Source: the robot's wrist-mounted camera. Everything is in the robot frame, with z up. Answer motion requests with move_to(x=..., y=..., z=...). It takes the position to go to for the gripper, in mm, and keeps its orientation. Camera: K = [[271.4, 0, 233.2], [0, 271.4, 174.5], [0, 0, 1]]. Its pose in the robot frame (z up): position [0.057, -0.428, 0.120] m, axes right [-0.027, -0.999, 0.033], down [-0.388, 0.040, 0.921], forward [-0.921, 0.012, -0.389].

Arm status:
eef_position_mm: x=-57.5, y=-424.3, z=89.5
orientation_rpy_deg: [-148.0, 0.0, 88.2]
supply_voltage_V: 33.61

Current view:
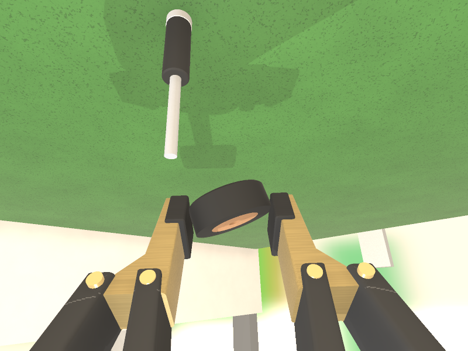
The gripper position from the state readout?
x=-57.5, y=-424.3, z=89.5
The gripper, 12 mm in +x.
move_to(x=-45.5, y=-424.3, z=89.5)
